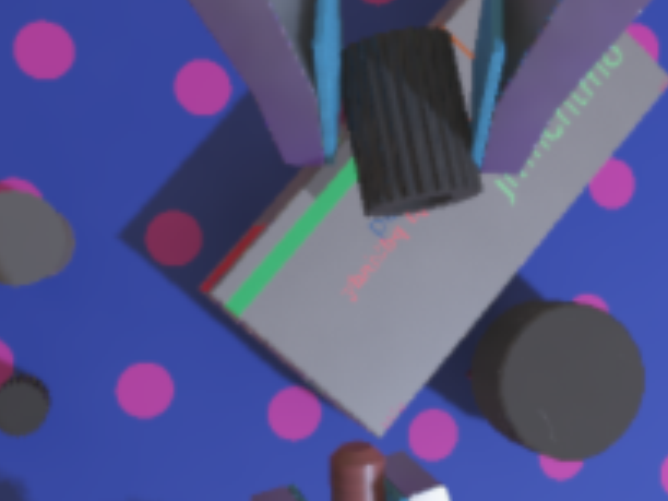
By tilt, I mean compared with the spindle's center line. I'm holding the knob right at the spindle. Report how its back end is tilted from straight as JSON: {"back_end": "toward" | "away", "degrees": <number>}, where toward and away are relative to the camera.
{"back_end": "away", "degrees": 15}
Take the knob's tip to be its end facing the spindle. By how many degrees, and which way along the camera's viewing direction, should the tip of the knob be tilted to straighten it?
15° away from the camera
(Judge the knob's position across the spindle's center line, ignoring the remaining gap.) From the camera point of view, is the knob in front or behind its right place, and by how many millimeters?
In front, 2.6 mm
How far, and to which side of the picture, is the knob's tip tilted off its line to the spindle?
9° to the right
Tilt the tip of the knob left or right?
Left
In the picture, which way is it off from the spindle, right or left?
right
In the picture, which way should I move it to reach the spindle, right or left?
left
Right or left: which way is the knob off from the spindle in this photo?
It's off to the right.
